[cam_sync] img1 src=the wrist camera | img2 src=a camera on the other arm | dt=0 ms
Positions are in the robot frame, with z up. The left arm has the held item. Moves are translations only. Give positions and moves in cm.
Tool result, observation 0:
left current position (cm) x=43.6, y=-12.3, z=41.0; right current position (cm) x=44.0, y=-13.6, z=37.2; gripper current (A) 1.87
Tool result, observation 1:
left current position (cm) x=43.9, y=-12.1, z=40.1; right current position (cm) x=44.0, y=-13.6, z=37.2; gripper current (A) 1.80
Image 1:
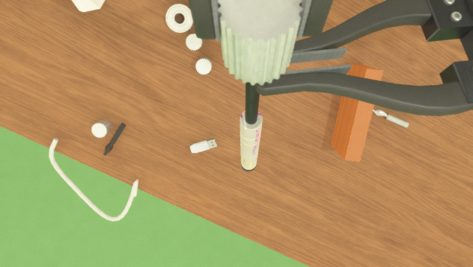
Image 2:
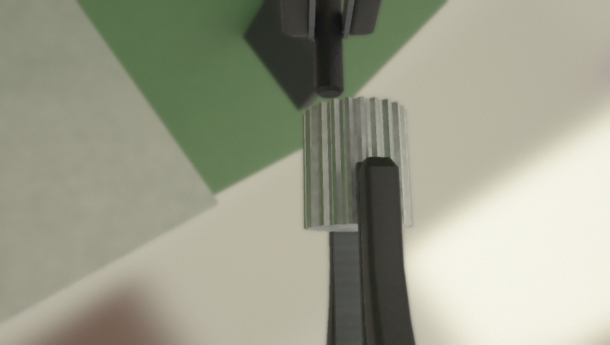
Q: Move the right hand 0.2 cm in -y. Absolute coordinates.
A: x=44.0, y=-13.8, z=37.2
